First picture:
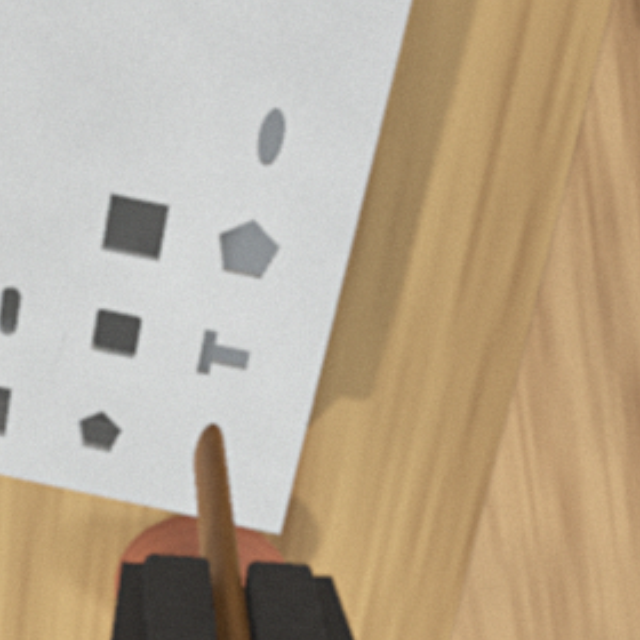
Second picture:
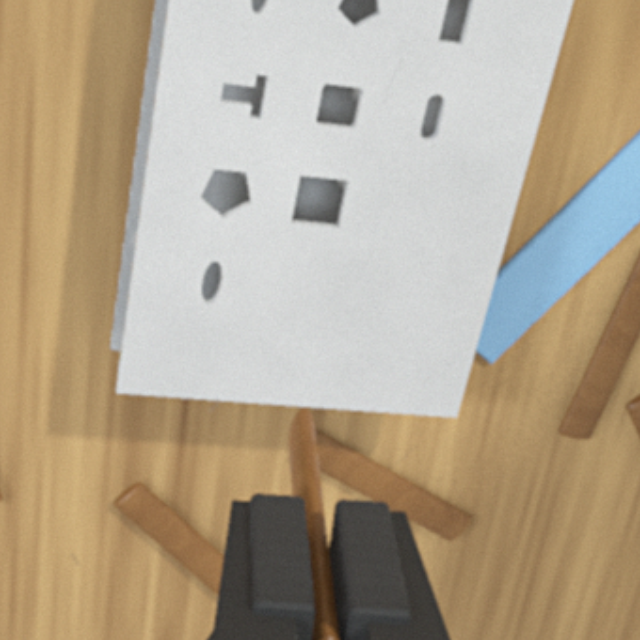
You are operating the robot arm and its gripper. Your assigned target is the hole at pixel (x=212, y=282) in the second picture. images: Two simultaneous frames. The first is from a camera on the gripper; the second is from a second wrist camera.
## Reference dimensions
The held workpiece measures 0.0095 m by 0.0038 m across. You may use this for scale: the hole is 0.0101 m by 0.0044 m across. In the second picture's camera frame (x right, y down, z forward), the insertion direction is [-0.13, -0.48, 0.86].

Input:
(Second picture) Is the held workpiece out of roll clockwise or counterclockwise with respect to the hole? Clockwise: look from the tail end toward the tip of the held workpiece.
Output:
Counterclockwise
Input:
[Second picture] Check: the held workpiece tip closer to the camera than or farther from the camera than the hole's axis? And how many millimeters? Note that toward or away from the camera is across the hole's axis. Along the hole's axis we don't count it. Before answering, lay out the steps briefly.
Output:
The second picture: tip at x=301, y=434, hole at x=212, y=282
The first picture: tip at x=208, y=455, hole at x=271, y=137
Let g be the gap along the axis, d the offset away from the second picture's camera, and s the offset to the right in the second picture
s ≈ 6.1 mm
In the second picture it looks 25.5 mm out along the axis: 0.43 g + 0.9 d - 0.02 s = 25.5
In the first picture it looks 38.5 mm out along the axis: 0.28 g - 0.86 d + 0.42 s = 38.5
Solving: g = 87.5 mm, d = -13.3 mm
=> 13.3 mm closer
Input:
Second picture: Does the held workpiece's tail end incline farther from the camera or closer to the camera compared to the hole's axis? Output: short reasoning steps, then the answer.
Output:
Tip at x=301, y=434
30 mm back along its center line: x=312, y=551
If it were straight, that would be at x=345, y=554
The difference has a component of 11.6 px closer to the camera
At about 6.17 px/mm, that's 11.6 / 6.17 = 1.9 mm
Its tail end leans asin(1.9 / 30) = 4° that way, so its tip points farther from the camera
=> Closer
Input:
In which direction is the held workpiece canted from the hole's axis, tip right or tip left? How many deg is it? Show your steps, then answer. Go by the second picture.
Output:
Tip at x=301, y=434
30 mm back along its center line: x=312, y=551
If it were straight, that would be at x=345, y=554
The difference has a component of 30.3 px left
At about 7.8 px/mm, that's 30.3 / 7.8 = 3.9 mm
Its tail end leans asin(3.9 / 30) = 7° that way, so its tip points right
=> 7° right
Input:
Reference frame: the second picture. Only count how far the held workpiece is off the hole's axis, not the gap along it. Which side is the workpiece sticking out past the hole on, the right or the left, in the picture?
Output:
right
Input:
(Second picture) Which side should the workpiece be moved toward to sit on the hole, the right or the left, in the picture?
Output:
left
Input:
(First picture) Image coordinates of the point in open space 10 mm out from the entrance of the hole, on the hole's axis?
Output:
x=267, y=154
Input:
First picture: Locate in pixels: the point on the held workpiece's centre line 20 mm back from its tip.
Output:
x=218, y=542
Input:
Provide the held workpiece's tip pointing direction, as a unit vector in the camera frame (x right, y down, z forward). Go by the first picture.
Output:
[0.01, -0.47, 0.88]
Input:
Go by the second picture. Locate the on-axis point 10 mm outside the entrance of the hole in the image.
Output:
x=218, y=302
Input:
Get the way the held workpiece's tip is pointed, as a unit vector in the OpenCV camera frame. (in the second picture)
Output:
[0.01, -0.47, 0.88]
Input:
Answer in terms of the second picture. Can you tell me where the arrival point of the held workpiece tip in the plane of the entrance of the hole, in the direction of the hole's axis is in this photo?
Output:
x=220, y=218
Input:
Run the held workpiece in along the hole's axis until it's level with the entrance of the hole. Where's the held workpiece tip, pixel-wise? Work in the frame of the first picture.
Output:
x=256, y=219
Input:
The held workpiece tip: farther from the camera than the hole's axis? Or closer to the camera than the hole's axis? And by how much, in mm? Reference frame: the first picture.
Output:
14.6 mm farther
